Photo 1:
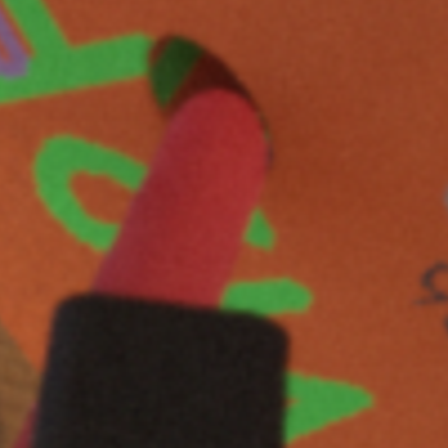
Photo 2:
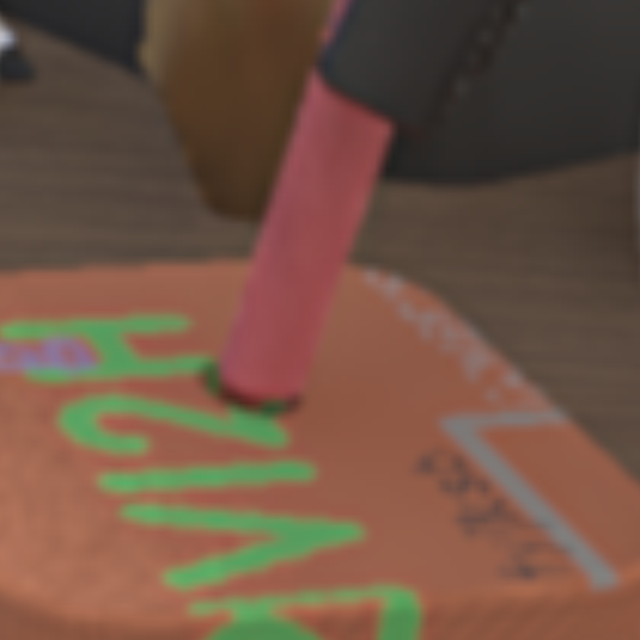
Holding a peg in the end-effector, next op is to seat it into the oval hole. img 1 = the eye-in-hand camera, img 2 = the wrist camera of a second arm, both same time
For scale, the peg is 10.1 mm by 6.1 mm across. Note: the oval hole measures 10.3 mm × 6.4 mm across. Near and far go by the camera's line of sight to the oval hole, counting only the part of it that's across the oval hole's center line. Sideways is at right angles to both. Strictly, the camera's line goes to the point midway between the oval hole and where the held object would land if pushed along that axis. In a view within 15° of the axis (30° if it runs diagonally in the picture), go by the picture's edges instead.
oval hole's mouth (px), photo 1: (206, 111)
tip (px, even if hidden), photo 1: (214, 160)
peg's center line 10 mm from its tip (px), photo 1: (172, 260)
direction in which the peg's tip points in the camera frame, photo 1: [0.13, -0.36, 0.92]
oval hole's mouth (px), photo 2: (249, 386)
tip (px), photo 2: (258, 386)
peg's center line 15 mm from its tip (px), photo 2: (324, 186)
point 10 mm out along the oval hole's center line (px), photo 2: (262, 257)
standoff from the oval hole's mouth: 1.2 mm
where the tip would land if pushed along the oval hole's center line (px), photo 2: (256, 401)
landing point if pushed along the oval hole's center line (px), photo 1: (222, 147)
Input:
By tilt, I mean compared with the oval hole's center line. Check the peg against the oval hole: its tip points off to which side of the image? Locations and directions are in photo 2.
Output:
Left
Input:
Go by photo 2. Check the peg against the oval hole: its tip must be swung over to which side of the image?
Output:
Right
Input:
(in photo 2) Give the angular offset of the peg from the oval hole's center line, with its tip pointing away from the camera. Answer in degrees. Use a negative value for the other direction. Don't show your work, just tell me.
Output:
-10.0
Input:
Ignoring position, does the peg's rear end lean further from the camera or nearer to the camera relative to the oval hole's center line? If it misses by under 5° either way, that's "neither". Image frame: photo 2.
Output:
further
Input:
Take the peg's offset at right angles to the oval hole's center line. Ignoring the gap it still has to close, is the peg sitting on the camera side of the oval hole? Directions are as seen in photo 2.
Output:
Yes
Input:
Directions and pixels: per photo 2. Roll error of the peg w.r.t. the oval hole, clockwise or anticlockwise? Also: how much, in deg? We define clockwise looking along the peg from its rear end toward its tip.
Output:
clockwise, 37.1°
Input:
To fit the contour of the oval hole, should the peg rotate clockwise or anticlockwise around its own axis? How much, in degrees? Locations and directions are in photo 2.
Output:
anticlockwise, 37.1°
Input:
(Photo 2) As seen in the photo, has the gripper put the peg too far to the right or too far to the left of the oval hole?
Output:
It has put it too far to the right.
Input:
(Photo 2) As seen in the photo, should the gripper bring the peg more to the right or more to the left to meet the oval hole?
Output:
It should bring it more to the left.
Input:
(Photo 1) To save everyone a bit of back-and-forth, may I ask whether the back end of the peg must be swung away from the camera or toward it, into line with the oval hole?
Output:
Away
